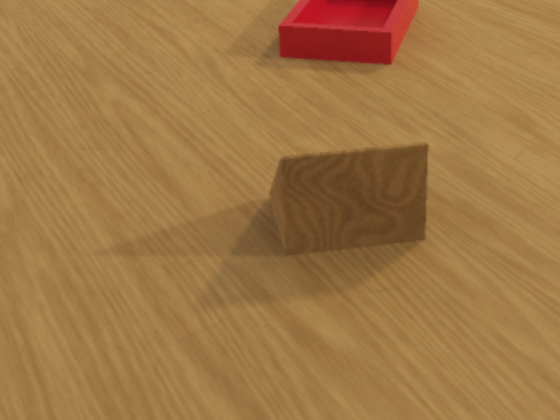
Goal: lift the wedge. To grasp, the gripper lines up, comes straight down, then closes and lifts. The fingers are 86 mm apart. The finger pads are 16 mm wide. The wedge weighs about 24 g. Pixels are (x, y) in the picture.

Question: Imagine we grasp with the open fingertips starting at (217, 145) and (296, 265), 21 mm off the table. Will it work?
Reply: No
